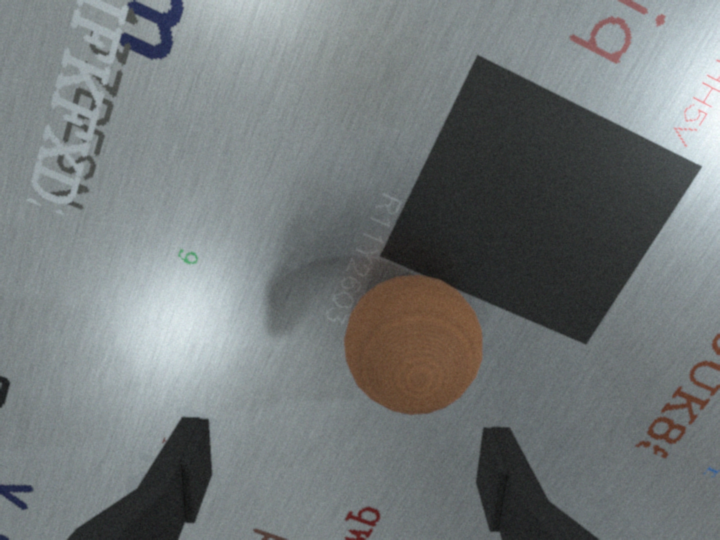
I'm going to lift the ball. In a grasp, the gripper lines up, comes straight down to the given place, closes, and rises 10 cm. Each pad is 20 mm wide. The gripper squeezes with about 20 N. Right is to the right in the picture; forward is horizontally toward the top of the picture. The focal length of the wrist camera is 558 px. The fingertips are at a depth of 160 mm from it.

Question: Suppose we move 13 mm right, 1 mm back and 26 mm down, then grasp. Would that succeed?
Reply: No.
